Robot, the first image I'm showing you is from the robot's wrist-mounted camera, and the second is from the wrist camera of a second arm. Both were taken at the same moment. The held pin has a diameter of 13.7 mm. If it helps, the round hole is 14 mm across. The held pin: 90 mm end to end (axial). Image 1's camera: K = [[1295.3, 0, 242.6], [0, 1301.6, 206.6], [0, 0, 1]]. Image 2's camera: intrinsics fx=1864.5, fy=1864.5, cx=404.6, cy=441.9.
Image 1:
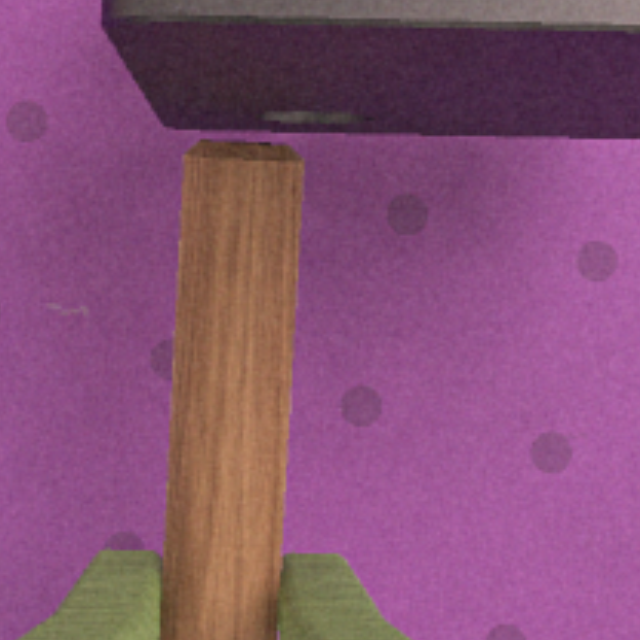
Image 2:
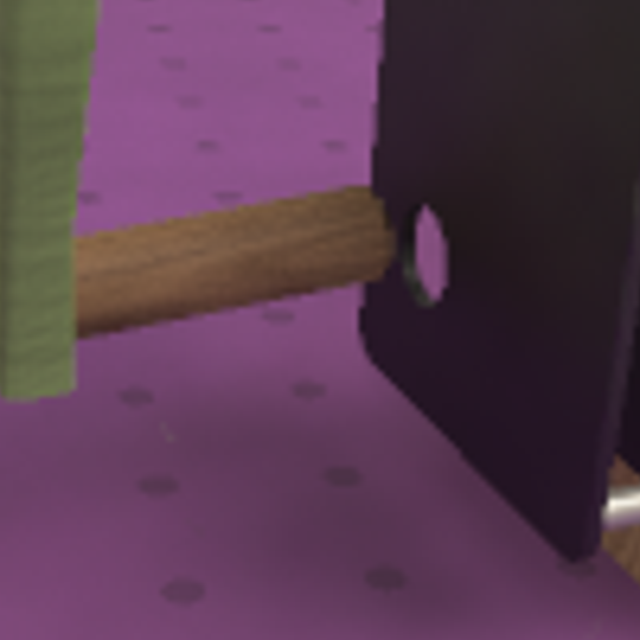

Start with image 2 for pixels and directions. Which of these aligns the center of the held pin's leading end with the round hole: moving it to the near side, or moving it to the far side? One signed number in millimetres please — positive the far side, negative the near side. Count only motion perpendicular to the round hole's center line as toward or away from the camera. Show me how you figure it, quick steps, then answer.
Image 2: leading end at [379, 230], round hole at [422, 255]
Image 1: leading end at [245, 142], round hole at [314, 117]
Let g be the gap along the axis, d the offset away from image 2's camera, and s the offset downward in image 2
s ≈ -4.2 mm
In image 2 it looks 5.7 mm out along the axis: 0.9 g + 0.44 d = 5.7
In image 1 it looks -7.8 mm across the axis (right is positive): -0.93 d + 0.37 s = -7.8
Solving: g = 3.0 mm, d = 6.7 mm
Answer: -6.7
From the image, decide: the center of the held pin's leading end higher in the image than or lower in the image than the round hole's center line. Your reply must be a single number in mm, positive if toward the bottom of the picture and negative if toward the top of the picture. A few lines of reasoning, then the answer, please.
Leading end at [379, 230], round hole at [422, 255]
Gap along the axis ≈ 3.0 mm
Pushed straight in, it lands at [398, 228]
Its miss has a component of 29.8 px toward the top of the picture
Scale that way ≈ 7.16 px/mm
Offset = 29.8 / 7.16 = 4.2 mm
Answer: -4.2
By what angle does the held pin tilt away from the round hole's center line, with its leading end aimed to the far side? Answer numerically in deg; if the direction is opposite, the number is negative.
-4
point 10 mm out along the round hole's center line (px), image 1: [312, 206]
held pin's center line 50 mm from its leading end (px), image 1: [221, 575]
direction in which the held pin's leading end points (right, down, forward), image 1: [0.05, -1.00, -0.08]
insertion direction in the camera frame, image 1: [0.02, -1.00, 0.02]
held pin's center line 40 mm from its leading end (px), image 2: [104, 282]
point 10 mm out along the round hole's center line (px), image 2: [357, 263]
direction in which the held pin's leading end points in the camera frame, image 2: [0.91, -0.22, 0.35]
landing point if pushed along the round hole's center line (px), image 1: [245, 115]
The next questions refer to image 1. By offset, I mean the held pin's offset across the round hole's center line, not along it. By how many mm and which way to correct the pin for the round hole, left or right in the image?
7.8 mm right
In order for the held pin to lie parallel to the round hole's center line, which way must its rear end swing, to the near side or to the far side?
near side
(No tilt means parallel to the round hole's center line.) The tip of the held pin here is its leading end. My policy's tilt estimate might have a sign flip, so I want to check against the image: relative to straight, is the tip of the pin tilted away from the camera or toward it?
The tip is tilted toward the camera.
